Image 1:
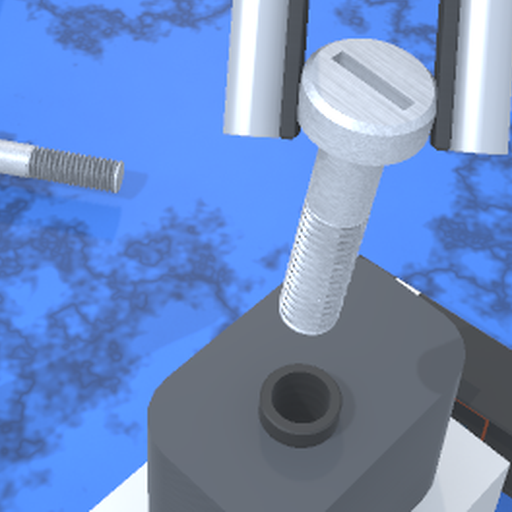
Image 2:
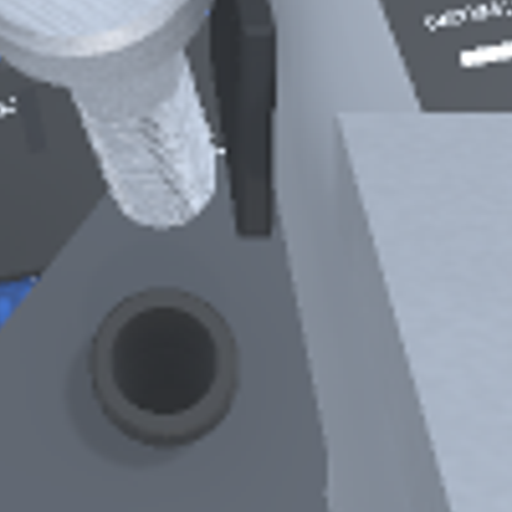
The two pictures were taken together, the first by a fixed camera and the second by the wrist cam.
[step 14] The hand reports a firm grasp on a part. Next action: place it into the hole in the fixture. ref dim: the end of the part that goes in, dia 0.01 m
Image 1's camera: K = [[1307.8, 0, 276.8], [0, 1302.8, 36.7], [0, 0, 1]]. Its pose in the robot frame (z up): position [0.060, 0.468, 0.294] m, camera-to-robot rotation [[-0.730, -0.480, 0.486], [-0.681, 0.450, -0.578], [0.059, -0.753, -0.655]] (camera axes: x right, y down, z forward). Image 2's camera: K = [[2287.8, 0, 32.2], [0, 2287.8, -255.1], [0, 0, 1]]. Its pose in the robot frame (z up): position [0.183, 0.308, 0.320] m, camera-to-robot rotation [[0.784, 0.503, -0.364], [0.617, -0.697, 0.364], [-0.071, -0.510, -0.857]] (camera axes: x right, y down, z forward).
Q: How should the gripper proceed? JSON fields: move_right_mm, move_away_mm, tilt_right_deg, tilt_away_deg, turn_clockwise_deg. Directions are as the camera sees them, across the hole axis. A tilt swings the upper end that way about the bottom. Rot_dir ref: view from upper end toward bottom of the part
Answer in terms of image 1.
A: {"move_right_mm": 0.6, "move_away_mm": 6.9, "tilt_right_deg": -5, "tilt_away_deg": 0, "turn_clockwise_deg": 0}
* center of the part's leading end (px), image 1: [308, 311]
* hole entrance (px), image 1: [301, 397]
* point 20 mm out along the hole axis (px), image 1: [309, 330]
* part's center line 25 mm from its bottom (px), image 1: [336, 209]
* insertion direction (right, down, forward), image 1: [-0.06, 0.75, 0.66]
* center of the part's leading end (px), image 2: [163, 176]
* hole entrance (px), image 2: [164, 360]
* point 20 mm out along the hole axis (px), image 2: [159, 300]
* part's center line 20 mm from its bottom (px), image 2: [134, 93]
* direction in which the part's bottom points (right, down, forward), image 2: [0.16, 0.50, 0.85]
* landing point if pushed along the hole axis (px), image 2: [170, 293]
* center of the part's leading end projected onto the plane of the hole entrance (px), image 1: [293, 429]
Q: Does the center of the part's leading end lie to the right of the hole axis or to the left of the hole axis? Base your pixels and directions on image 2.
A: right
